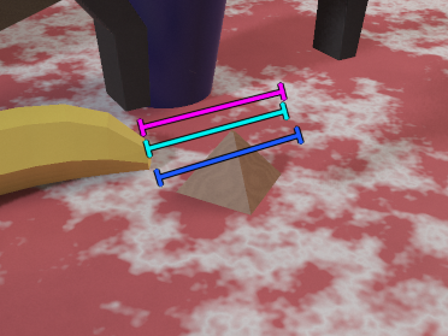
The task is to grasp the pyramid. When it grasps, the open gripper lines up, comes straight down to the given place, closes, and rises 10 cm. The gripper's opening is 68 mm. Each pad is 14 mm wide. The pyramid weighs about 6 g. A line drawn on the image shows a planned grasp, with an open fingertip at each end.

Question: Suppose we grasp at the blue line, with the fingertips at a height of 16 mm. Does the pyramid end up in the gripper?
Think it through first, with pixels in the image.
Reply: Open fingertips: [158, 177] and [298, 135]
Way in: clear.
The fingers overlap it by 9 mm from their tips.
They meet a corner or a slope.
That's too steep for friction to hold.
Answer: No
